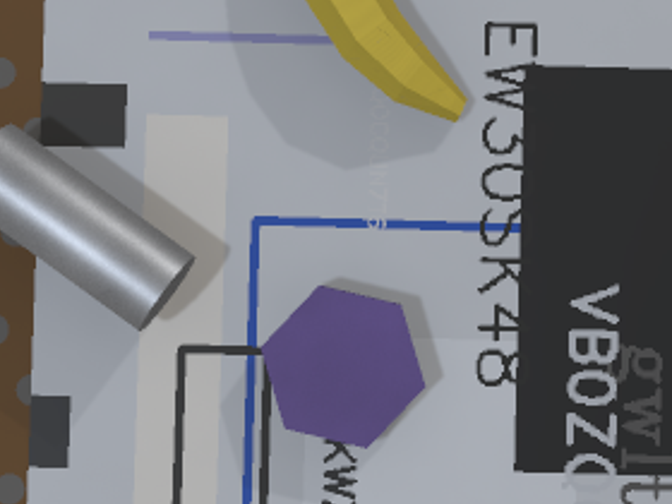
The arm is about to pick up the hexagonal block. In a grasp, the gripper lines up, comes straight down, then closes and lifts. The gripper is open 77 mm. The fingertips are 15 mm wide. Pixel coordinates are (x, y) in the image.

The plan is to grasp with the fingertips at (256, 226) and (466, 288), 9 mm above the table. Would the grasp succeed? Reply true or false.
false
